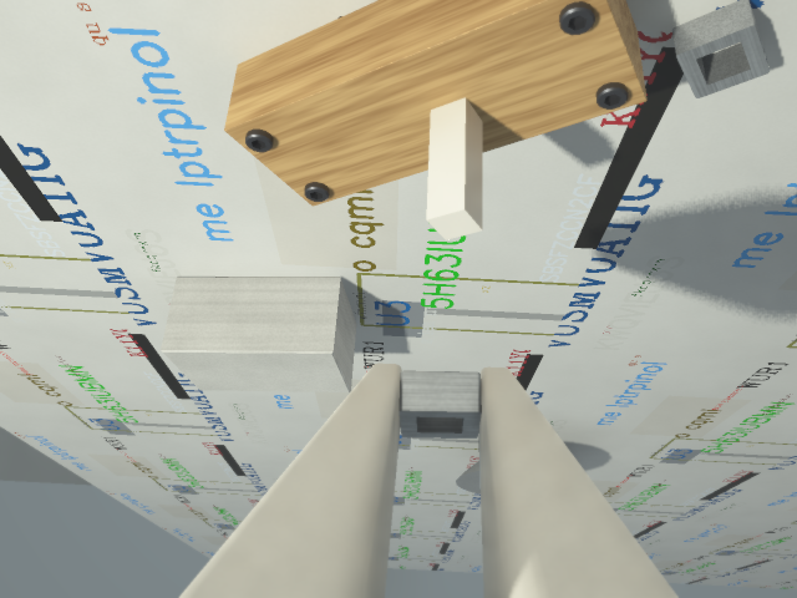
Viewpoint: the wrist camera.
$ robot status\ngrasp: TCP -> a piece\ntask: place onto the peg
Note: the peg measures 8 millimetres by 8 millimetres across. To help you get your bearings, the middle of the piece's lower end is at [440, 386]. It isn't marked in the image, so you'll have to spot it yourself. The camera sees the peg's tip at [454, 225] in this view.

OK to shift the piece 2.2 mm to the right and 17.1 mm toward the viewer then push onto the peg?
Not yet. Tilt the piece's back end 2.1° away from the viewer, pivoting on its leading end. Roll it 28.2° anticlockwise, as seen from its back end. Then make that move, and guide it straight on.
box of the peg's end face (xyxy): [426, 209, 482, 240]
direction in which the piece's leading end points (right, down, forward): [0.03, -0.87, 0.49]
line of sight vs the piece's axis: 67.5°
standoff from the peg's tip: 26.1 mm
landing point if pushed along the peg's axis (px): [443, 269]
